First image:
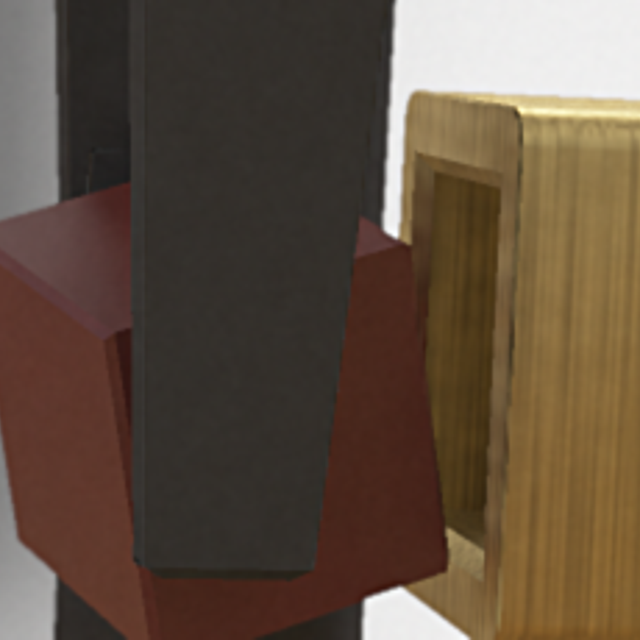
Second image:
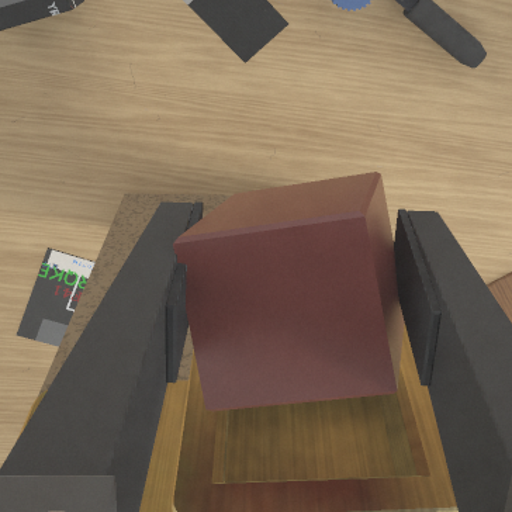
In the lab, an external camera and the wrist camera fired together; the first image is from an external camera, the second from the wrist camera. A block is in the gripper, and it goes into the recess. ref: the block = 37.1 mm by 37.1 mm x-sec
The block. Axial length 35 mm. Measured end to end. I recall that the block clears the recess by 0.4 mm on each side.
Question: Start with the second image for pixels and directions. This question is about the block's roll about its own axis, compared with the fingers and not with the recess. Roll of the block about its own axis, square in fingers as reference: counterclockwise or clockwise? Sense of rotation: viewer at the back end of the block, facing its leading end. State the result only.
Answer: Clockwise

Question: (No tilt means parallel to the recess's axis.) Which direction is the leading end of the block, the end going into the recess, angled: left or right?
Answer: right

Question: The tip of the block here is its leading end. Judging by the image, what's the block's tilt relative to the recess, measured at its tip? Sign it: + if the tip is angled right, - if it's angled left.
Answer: 15°

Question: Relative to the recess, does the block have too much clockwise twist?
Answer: Yes.

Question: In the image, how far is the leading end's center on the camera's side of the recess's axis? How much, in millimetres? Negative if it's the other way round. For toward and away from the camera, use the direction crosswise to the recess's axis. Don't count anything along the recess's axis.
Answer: 0

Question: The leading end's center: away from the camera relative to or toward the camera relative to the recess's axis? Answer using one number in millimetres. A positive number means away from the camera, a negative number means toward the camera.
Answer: 0

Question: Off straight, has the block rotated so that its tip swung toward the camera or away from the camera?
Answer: Toward the camera
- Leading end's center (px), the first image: (352, 352)
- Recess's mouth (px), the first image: (446, 356)
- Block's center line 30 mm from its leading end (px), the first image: (97, 433)
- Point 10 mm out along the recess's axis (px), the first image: (355, 353)
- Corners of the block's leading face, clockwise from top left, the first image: (258, 156), (410, 246), (449, 557), (299, 448)
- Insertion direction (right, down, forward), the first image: [0.98, 0.05, 0.17]
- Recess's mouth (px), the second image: (315, 395)
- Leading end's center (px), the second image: (317, 357)
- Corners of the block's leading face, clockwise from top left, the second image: (261, 330), (402, 313), (393, 393), (213, 411)
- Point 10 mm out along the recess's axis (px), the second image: (318, 358)
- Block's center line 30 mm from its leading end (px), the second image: (291, 221)
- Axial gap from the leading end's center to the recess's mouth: 10 mm
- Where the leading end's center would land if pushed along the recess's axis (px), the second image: (314, 396)
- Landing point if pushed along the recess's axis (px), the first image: (447, 355)

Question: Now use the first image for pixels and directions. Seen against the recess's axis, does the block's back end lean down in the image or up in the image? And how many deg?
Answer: Down, 18°

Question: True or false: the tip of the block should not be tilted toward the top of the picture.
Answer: True
